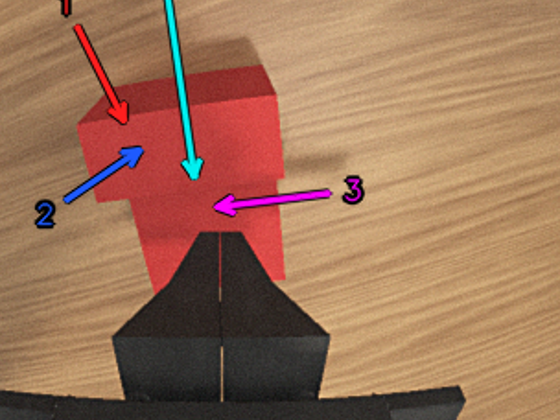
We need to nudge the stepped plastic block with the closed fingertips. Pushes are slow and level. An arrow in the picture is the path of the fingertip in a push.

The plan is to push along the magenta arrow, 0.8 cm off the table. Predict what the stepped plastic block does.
It slides, and turns clockwise by about 30° (seen from above).
